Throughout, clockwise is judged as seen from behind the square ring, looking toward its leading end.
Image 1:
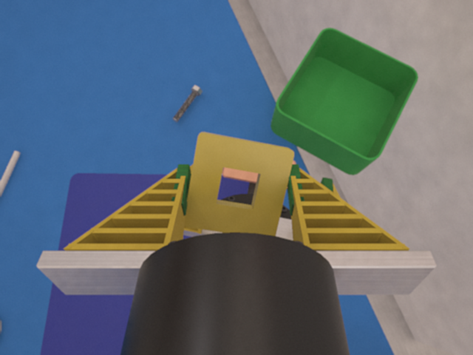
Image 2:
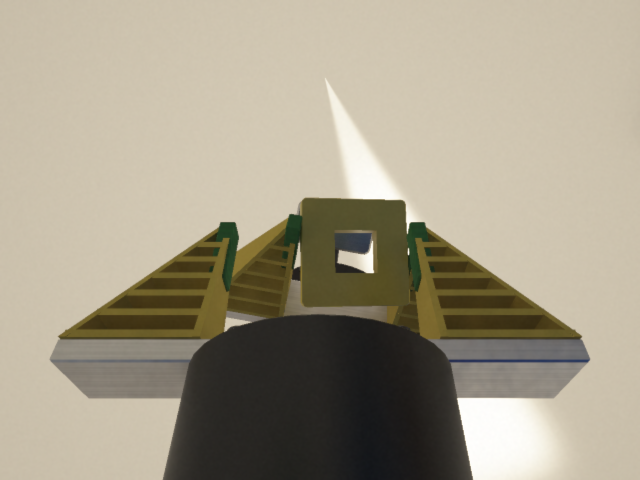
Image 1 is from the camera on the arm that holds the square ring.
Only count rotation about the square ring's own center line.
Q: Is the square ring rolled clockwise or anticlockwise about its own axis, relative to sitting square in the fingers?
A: Clockwise
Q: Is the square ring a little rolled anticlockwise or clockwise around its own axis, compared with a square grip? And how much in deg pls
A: 11 degrees clockwise
